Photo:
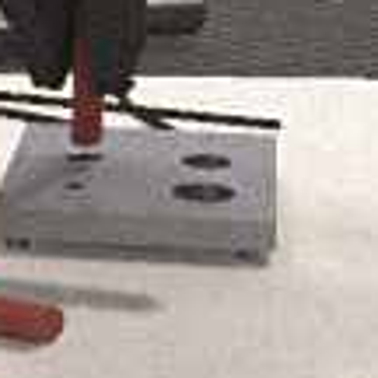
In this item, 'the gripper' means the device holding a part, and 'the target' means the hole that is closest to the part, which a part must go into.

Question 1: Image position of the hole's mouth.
x=84, y=155

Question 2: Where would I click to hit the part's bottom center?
x=86, y=142

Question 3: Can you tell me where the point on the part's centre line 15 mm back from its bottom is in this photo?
x=89, y=78

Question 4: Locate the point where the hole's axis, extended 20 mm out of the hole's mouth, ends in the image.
x=87, y=69

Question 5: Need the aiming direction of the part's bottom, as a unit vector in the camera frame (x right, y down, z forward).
[-0.04, 0.98, 0.21]

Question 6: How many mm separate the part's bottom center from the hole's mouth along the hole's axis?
3.2 mm

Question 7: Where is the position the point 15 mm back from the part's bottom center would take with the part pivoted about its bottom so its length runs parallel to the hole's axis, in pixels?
x=89, y=78

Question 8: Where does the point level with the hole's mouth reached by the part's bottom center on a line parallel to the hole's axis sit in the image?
x=85, y=156

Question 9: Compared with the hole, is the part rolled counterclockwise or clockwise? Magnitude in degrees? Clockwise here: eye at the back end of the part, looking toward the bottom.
Hard to tell from this view: somewhere between 20 degrees clockwise and 15 degrees counterclockwise. I'd look again from closer, or from another side.

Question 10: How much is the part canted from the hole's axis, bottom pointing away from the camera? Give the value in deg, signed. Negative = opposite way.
0

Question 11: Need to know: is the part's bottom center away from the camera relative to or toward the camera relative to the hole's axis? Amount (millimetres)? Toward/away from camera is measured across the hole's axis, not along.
Hard to tell from this view: somewhere between 8.0 mm toward and 10.0 mm away. I'd look again from closer, or from another side.
